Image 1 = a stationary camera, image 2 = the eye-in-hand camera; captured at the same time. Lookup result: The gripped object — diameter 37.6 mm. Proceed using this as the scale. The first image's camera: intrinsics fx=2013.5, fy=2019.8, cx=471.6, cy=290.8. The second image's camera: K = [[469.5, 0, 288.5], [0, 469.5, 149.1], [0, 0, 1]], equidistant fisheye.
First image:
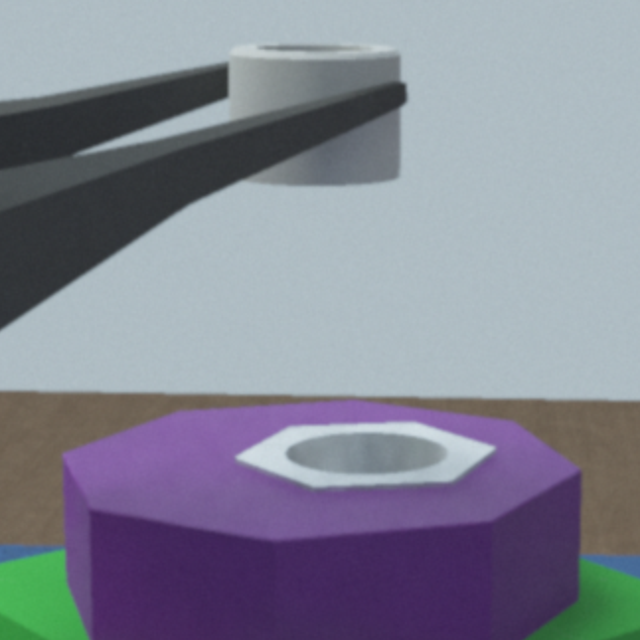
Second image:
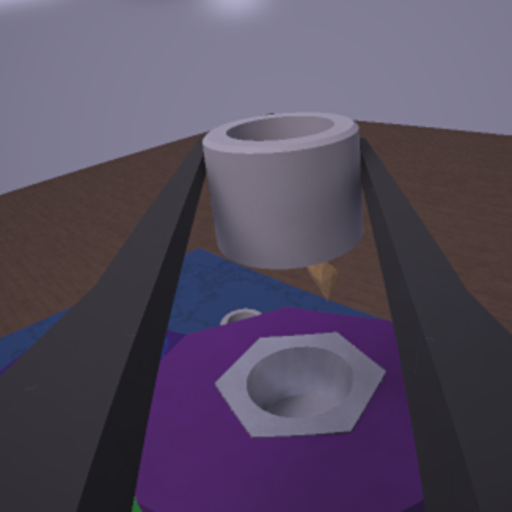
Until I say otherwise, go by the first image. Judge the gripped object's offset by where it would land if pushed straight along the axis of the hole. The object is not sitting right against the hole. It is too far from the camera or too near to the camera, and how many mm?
Too near to the camera, by 11.6 mm.
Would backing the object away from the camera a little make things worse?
No
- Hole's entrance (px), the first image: (366, 452)
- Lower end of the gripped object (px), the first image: (315, 175)
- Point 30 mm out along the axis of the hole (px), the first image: (367, 326)
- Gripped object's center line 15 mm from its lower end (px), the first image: (315, 107)
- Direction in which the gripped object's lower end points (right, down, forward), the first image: [-0.01, 0.98, 0.18]
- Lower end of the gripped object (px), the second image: (290, 233)
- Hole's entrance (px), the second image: (299, 379)
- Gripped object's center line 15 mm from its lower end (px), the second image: (284, 178)
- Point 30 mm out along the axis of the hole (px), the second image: (292, 312)
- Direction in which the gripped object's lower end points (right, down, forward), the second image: [0.09, 0.96, 0.26]
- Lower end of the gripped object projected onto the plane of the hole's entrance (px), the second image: (307, 411)
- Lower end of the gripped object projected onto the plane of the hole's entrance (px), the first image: (316, 466)
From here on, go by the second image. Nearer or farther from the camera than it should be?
nearer
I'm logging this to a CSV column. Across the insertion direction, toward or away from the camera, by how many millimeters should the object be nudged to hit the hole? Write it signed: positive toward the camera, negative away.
-16.3
